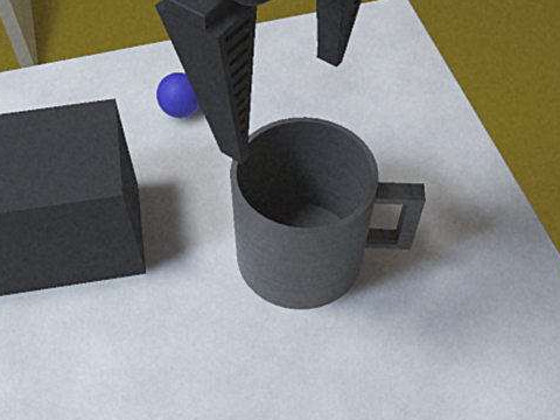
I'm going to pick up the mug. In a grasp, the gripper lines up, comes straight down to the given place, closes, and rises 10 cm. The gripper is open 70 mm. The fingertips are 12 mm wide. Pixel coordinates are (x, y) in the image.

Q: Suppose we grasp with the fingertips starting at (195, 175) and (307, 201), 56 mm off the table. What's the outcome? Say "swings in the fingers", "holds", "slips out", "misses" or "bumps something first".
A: holds
